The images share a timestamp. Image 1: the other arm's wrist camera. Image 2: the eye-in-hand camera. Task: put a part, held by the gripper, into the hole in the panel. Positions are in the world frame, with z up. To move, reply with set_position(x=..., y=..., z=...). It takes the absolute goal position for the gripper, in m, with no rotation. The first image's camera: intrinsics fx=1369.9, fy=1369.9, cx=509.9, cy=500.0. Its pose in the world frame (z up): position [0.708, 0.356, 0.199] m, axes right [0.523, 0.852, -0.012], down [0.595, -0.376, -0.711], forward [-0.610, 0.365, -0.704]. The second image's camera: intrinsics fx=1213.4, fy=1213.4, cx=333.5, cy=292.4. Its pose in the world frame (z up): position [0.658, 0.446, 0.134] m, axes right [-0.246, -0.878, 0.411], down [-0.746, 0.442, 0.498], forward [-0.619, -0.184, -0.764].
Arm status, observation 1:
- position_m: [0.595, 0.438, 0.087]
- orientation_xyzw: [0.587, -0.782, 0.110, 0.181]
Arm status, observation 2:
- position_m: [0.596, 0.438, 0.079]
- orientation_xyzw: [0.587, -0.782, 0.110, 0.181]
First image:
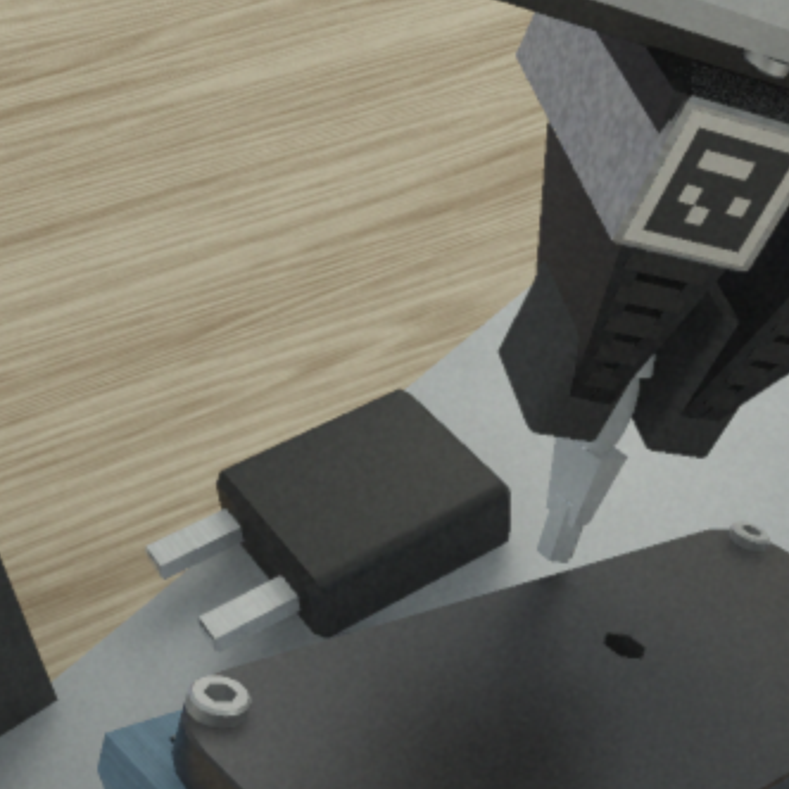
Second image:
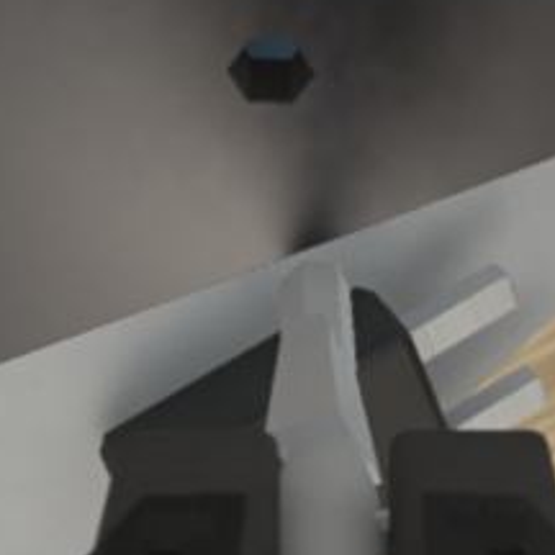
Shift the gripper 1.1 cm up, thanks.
set_position(x=0.596, y=0.438, z=0.090)
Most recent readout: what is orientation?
[0.587, -0.782, 0.110, 0.181]
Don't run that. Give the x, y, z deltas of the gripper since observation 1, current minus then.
[0.001, 0.000, -0.008]
